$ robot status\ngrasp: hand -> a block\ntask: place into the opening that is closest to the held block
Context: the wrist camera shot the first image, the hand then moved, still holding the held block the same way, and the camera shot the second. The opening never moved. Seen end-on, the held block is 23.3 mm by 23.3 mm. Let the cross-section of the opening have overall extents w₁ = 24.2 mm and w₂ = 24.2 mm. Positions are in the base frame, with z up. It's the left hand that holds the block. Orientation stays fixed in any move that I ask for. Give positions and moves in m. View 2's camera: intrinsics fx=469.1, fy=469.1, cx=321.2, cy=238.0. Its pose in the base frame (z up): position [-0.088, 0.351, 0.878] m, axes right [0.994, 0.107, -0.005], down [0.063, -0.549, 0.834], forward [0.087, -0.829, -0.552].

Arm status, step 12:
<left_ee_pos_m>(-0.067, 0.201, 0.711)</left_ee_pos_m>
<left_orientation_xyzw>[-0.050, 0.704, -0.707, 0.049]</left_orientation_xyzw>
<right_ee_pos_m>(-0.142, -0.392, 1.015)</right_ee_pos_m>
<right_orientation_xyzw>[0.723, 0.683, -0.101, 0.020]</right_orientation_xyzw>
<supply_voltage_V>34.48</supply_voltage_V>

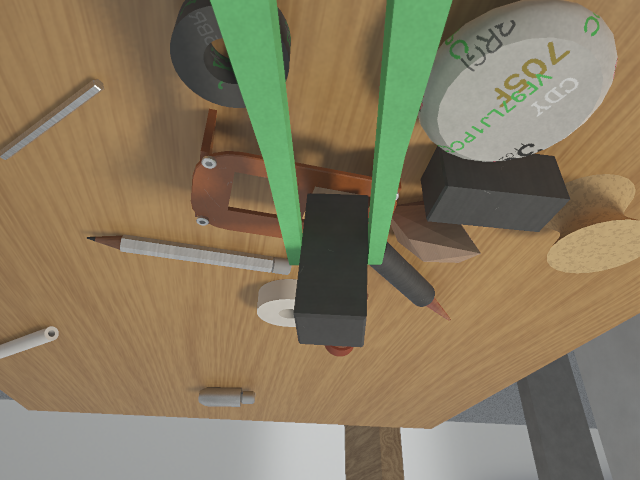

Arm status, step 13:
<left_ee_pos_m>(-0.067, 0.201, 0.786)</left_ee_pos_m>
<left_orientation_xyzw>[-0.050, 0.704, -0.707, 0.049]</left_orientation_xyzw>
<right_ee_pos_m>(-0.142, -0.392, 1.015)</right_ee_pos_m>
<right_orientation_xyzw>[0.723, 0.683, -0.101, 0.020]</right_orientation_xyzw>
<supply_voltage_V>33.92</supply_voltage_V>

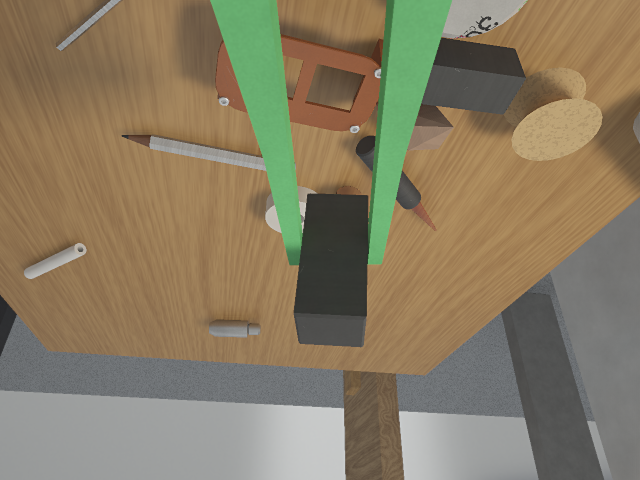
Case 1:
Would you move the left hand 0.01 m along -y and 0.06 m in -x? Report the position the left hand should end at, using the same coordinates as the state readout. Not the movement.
(-0.127, 0.191, 0.786)
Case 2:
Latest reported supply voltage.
33.92 V
